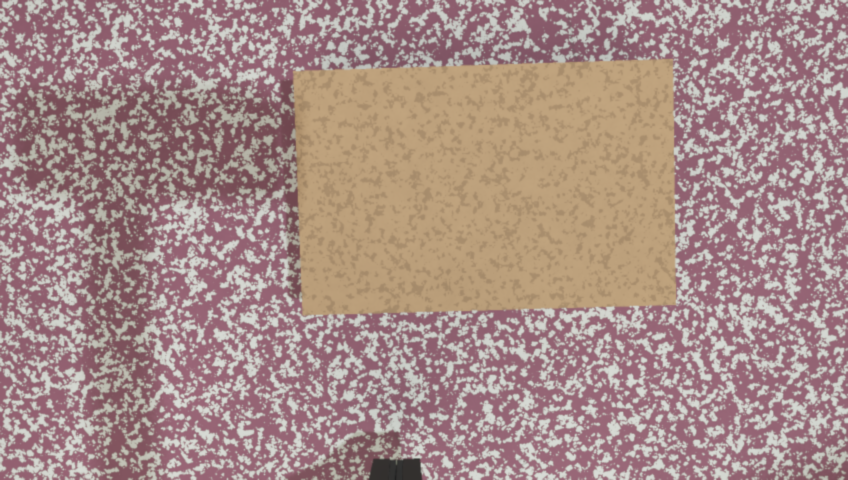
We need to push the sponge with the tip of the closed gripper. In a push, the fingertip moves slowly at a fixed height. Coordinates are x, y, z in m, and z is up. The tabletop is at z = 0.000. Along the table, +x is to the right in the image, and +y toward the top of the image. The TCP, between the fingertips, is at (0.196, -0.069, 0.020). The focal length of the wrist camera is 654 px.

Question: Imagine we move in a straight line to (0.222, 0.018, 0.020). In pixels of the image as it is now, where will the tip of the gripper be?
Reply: (495, 154)

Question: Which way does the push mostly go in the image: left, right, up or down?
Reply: up

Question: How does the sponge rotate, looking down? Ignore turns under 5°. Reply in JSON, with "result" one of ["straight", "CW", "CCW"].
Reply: {"result": "straight"}

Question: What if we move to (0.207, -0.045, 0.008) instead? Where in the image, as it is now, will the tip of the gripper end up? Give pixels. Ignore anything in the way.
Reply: (436, 379)

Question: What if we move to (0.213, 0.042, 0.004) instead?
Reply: (456, 78)

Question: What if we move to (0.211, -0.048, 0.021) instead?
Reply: (452, 402)

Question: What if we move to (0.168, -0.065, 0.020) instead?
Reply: (294, 460)
